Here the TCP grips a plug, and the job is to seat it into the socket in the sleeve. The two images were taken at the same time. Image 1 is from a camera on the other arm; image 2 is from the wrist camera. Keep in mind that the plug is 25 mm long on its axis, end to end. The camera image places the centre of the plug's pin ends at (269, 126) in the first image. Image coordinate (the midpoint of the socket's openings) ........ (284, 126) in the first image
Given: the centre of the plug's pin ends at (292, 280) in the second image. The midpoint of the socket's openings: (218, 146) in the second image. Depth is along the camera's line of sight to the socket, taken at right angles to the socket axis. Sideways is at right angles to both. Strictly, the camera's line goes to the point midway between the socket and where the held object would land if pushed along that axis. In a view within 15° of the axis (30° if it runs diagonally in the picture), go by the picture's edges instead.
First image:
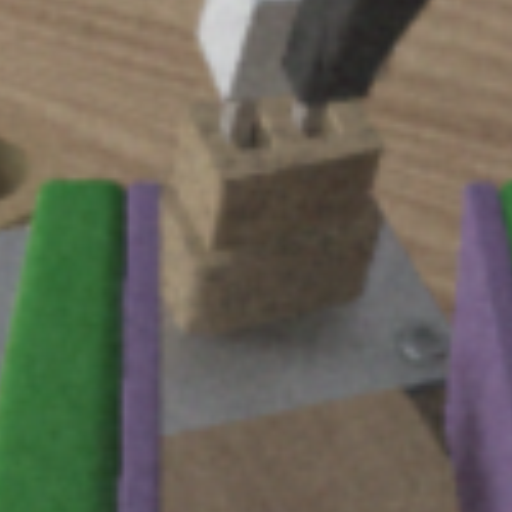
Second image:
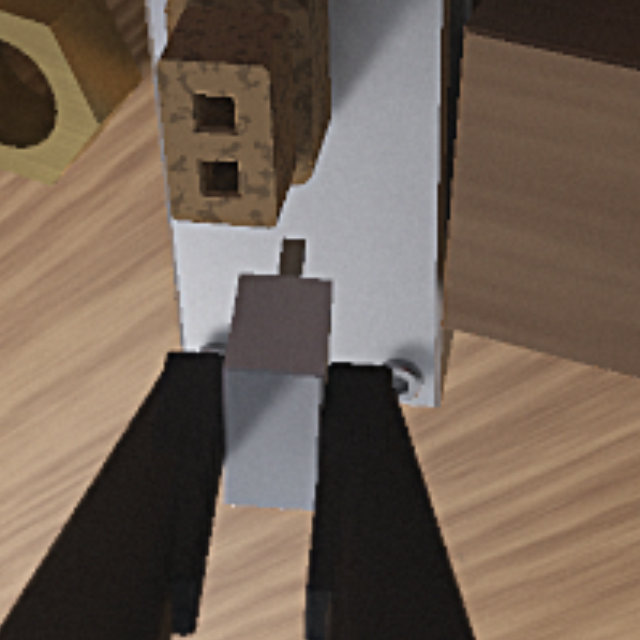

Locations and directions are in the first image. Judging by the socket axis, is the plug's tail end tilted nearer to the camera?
yes

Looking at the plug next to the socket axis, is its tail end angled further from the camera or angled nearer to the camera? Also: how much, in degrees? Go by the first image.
nearer, 5°

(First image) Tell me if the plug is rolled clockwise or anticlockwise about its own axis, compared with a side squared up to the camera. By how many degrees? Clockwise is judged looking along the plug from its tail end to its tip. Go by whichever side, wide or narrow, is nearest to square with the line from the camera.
anticlockwise, 32°

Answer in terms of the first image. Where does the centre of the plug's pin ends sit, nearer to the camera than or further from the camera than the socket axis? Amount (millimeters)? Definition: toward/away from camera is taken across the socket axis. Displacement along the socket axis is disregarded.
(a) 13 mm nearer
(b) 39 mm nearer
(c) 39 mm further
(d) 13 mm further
a

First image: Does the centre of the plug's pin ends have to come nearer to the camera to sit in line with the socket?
no

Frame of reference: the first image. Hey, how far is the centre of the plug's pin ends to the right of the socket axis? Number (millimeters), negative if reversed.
-2

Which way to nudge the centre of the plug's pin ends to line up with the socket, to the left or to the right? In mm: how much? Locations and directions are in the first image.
right, 2 mm
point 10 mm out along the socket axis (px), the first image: (298, 61)
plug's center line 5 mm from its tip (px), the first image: (279, 96)
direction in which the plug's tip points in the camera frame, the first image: [-0.16, 0.69, 0.71]
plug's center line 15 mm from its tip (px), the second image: (280, 371)
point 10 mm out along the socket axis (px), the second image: (196, 197)
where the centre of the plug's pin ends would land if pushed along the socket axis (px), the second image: (312, 218)
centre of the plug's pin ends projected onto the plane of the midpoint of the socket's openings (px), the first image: (253, 203)
